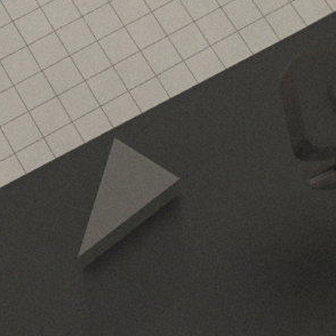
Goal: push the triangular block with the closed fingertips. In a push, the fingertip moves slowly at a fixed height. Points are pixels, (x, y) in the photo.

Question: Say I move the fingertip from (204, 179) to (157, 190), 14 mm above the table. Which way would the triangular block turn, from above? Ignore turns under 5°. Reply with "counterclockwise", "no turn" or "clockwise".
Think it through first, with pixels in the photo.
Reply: In the photo, it goes mostly left.
The center of mass is at (125, 197).
The push's line passes through the center of mass.
Pushing left, through the center of mass, slides it with almost no turn.
Answer: no turn
